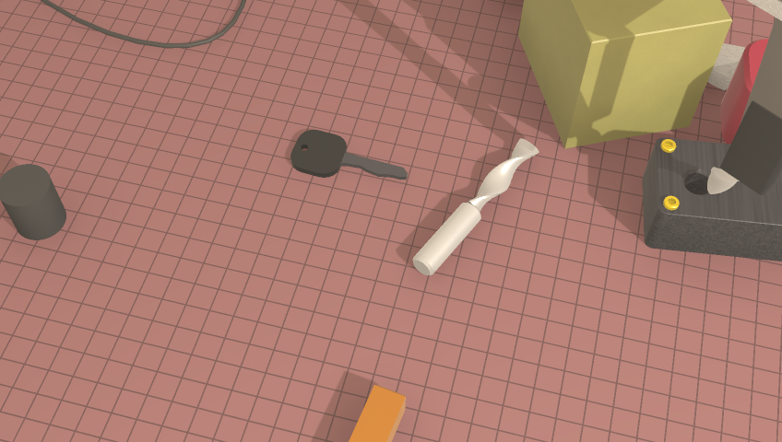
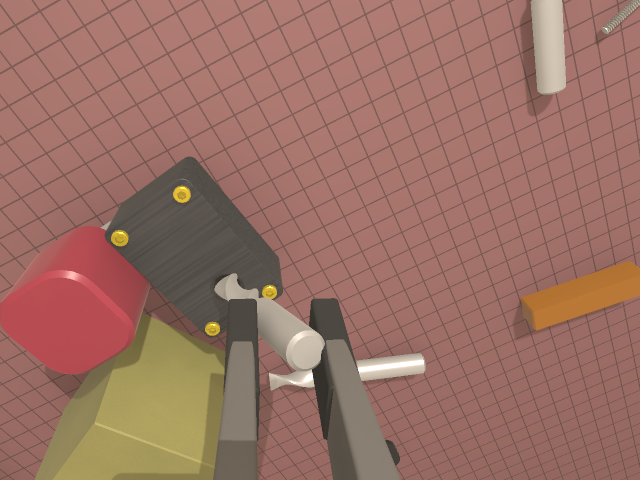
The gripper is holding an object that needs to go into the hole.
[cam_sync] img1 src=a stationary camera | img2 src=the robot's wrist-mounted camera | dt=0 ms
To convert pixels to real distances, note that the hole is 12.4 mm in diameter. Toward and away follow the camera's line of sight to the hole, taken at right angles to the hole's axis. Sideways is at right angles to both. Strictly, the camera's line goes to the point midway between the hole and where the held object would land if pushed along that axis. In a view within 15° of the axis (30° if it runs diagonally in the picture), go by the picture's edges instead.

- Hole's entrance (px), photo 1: (698, 182)
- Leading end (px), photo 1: (713, 182)
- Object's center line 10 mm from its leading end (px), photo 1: (721, 177)
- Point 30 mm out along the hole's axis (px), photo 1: (717, 140)
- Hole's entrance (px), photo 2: (227, 288)
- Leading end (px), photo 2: (226, 283)
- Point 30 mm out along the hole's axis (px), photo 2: (224, 329)
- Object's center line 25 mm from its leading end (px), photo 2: (242, 297)
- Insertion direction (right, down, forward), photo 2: [-0.13, -0.46, 0.88]
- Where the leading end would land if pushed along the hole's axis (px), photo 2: (226, 276)
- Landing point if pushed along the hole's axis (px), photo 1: (710, 189)
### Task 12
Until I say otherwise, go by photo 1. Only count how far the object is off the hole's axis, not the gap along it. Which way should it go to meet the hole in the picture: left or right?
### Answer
Left
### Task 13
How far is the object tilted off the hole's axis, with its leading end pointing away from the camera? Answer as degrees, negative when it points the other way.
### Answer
21
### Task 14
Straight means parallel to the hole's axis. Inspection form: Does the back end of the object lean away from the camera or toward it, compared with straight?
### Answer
The back end leans 21° toward the camera.
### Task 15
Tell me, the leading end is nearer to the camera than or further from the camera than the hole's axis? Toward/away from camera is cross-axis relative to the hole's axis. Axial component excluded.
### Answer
Nearer
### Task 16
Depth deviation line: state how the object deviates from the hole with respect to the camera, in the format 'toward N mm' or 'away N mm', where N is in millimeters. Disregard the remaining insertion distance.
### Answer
toward 1.4 mm
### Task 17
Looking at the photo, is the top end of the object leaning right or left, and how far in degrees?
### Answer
Right, 13°
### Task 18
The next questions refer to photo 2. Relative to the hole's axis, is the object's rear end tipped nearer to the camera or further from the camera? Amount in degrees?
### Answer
20° nearer
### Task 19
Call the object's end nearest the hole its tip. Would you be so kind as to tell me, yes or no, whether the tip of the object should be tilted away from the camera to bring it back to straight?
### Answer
No
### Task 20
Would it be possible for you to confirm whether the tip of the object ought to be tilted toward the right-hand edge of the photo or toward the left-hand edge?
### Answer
It ought to be tilted toward the right-hand edge.
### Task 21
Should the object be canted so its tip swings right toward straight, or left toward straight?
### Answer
Right
